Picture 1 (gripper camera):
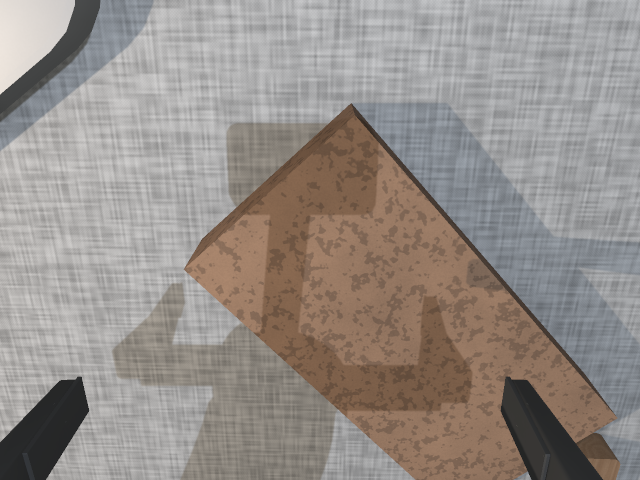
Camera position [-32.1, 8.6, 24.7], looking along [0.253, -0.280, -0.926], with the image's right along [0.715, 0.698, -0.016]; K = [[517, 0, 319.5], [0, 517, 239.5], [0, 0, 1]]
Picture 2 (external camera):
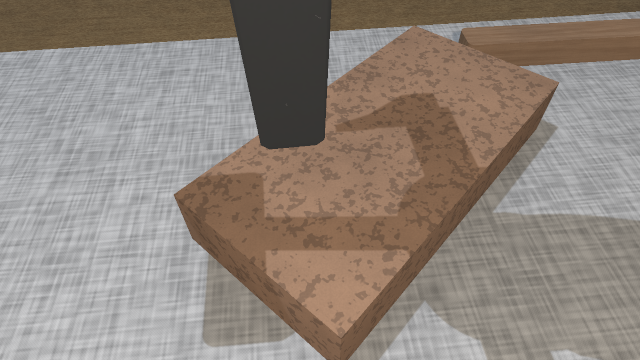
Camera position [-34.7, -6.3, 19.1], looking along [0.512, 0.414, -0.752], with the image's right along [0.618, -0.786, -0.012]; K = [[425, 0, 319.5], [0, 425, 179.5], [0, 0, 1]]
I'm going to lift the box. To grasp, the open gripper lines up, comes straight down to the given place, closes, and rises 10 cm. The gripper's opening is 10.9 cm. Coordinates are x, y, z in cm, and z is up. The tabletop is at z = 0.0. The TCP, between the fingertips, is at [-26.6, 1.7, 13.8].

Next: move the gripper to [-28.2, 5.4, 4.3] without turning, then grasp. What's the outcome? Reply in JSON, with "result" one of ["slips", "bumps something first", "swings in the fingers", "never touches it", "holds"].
{"result": "never touches it"}

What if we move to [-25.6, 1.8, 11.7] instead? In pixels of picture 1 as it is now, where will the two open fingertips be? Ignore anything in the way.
[144, 366] and [505, 366]

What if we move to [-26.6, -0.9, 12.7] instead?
[52, 419] and [421, 420]
